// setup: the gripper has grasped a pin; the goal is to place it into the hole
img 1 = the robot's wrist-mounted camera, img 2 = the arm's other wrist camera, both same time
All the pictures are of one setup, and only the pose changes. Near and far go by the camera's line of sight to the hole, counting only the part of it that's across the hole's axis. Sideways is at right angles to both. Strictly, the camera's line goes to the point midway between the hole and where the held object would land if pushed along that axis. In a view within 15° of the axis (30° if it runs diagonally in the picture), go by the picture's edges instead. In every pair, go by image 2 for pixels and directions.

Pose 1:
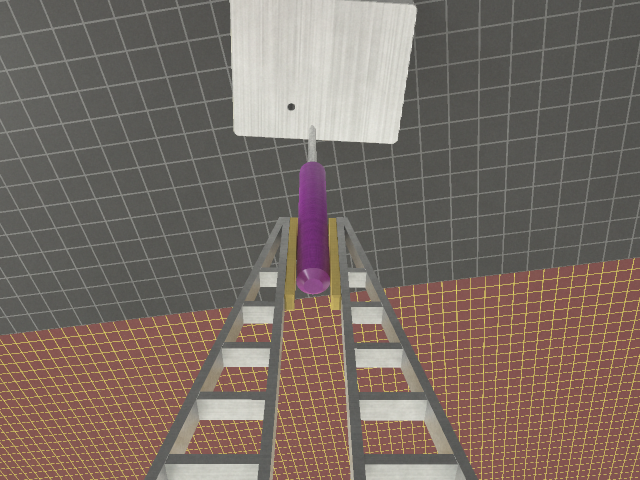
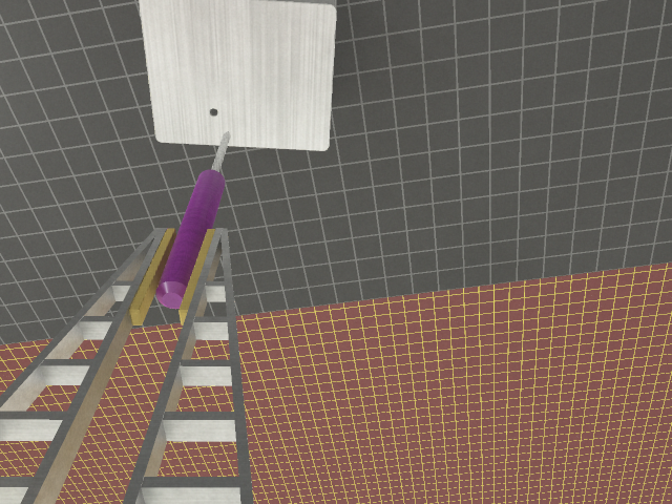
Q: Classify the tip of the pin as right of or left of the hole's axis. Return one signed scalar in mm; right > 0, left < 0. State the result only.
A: 8.0
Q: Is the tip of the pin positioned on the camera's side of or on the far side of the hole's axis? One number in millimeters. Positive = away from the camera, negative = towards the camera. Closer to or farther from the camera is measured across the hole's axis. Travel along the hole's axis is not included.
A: -5.0
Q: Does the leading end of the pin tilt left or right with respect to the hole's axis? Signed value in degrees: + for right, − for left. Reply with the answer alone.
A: 0
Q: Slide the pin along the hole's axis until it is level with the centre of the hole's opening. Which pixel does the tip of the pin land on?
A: x=235, y=110

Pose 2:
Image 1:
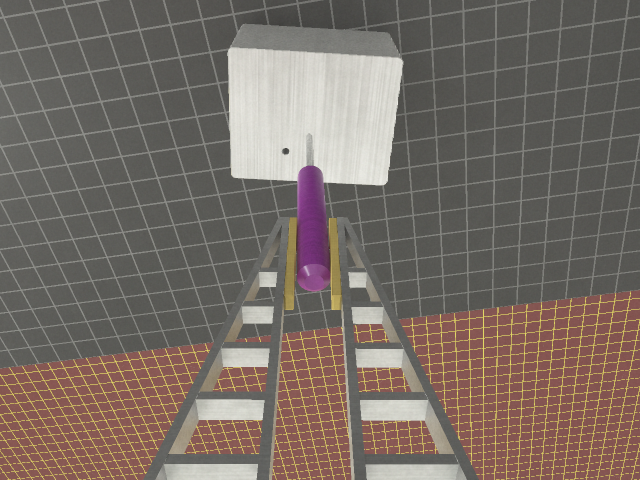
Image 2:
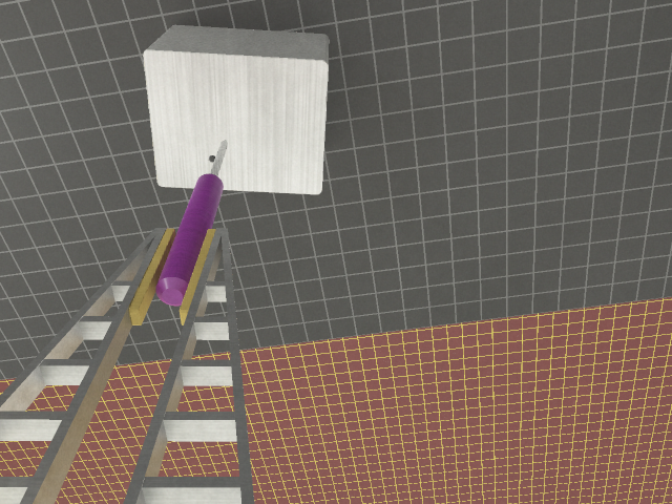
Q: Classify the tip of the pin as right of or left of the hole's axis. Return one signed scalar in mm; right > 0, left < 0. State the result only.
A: 1.8
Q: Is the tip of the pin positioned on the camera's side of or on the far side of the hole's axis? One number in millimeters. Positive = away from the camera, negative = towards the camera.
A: -21.8
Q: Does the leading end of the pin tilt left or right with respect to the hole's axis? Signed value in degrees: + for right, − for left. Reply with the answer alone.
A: -1
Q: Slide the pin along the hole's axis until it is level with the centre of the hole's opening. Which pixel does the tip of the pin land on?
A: x=234, y=119

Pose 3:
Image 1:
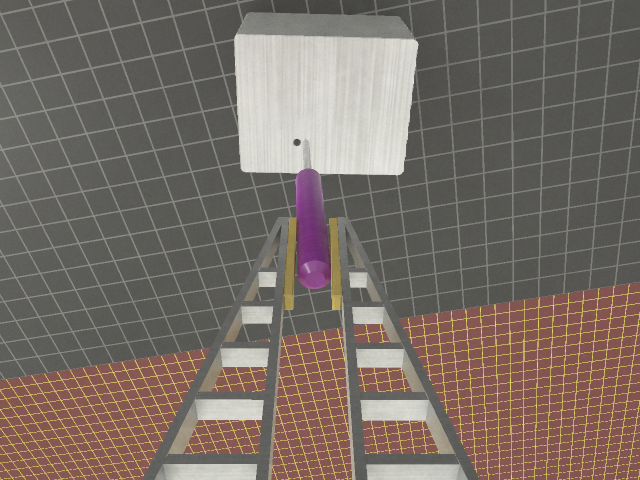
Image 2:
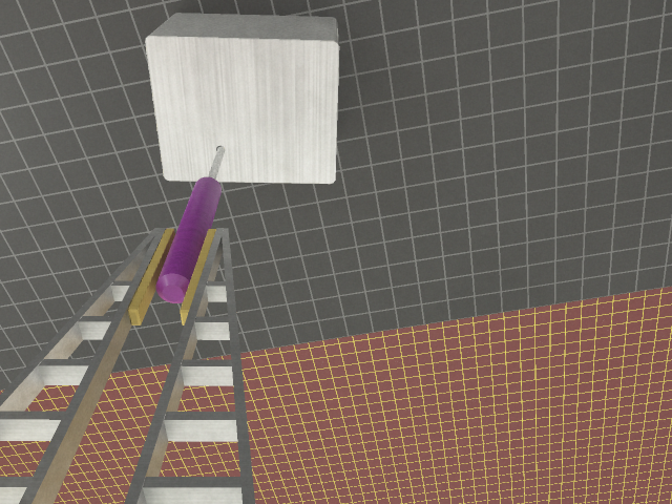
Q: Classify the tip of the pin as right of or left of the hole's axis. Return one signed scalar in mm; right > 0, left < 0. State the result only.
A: 0.2
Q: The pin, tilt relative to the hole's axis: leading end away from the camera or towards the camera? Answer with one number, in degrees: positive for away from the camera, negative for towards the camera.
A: 2
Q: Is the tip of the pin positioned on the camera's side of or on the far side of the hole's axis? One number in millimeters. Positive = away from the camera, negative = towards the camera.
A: -9.0
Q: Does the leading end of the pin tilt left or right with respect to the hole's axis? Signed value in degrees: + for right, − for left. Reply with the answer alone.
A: -1
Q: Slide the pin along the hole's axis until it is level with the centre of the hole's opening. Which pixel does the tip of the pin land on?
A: x=228, y=131

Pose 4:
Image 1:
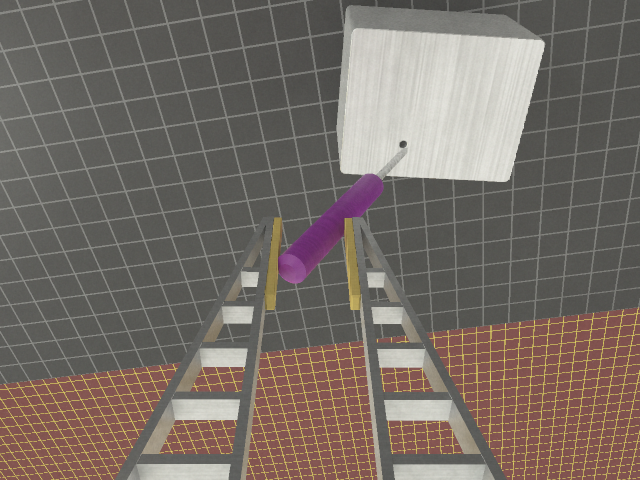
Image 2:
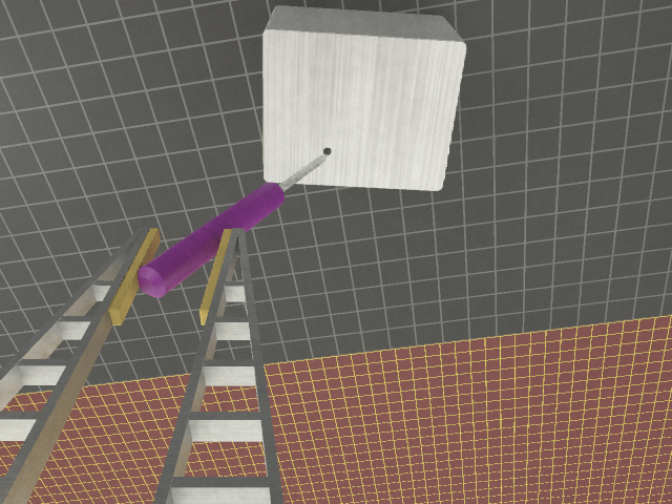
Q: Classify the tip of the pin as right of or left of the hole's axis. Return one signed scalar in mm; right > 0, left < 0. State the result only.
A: -0.1
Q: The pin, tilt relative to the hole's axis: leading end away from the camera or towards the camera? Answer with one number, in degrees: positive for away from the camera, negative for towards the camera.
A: 2
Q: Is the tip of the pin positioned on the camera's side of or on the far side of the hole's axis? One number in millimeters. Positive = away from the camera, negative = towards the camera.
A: -3.0
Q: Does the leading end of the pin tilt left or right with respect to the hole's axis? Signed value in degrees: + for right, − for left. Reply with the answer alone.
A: 26
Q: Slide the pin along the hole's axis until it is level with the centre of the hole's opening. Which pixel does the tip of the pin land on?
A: x=327, y=144
